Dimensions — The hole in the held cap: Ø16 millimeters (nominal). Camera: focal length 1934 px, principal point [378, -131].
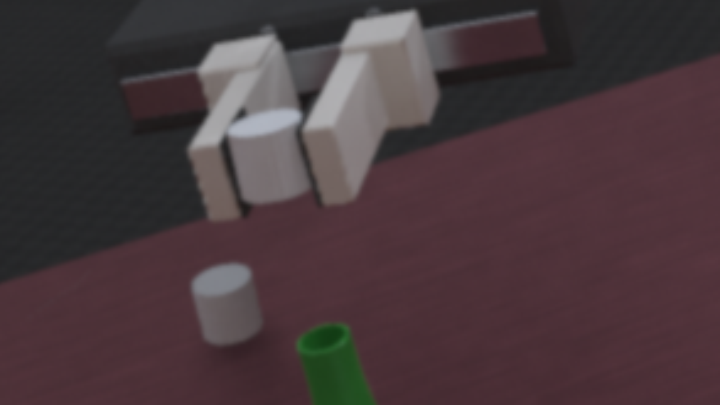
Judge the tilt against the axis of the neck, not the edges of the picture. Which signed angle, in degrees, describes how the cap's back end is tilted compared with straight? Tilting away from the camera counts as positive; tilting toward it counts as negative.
+5°
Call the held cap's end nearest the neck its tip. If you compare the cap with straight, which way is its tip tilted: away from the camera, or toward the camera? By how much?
Toward the camera, 5 degrees
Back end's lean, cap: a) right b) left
a
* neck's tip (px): [323, 338]
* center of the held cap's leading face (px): [279, 188]
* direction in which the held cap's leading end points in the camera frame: [0.21, 0.96, 0.17]
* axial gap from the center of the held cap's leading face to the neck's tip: 46.8 mm
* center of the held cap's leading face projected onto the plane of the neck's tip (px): [324, 337]
